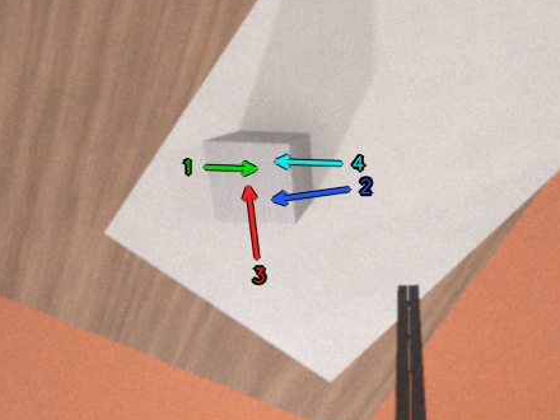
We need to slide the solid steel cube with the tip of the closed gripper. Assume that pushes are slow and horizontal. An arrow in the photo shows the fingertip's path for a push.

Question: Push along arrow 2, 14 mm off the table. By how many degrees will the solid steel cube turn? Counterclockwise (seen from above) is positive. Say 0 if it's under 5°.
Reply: -32

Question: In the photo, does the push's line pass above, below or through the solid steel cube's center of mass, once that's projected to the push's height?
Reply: Below it

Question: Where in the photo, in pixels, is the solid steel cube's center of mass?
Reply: (265, 174)

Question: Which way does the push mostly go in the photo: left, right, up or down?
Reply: left
